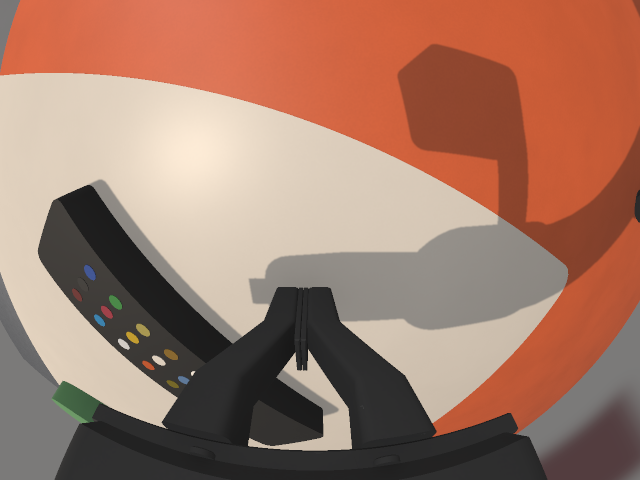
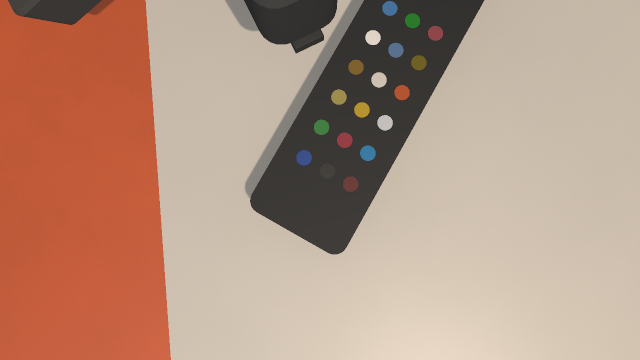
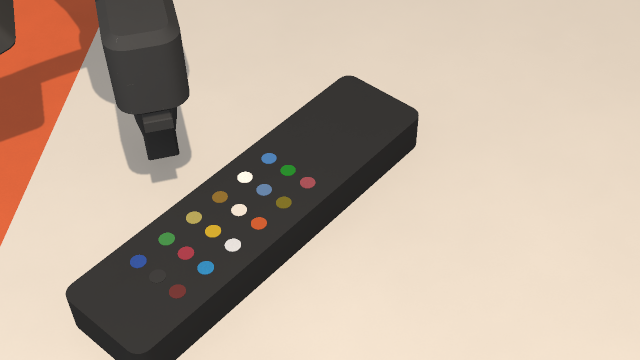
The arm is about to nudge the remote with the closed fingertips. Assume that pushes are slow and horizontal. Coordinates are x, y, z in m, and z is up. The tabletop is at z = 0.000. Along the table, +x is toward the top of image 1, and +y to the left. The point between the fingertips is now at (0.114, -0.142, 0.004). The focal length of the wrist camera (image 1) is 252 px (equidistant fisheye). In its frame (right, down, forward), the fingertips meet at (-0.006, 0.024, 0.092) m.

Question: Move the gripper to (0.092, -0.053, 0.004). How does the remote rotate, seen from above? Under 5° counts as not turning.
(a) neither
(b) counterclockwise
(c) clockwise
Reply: b

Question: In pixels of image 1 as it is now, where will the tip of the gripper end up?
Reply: (135, 325)

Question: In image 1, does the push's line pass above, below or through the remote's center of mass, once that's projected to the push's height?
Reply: Above it

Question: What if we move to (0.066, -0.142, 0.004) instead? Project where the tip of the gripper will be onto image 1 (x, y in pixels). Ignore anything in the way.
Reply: (308, 374)
